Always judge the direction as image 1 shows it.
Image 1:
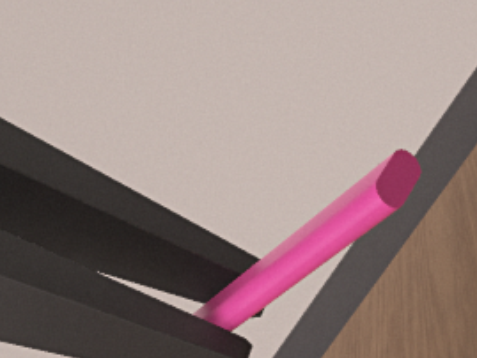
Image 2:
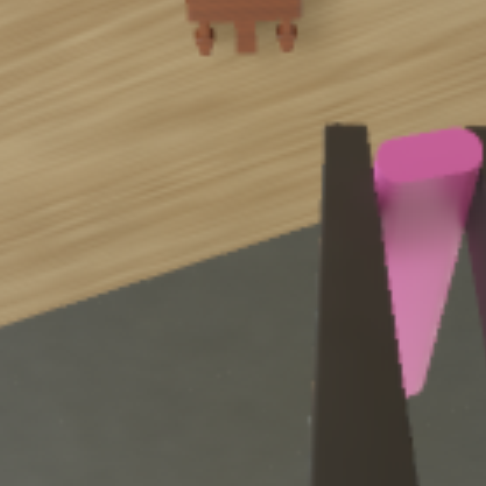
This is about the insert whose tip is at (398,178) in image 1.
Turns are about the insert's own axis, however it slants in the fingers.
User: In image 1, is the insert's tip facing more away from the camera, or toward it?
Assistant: Toward

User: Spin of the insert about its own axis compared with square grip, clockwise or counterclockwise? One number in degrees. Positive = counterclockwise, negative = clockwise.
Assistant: -12

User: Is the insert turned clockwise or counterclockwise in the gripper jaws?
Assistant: Clockwise
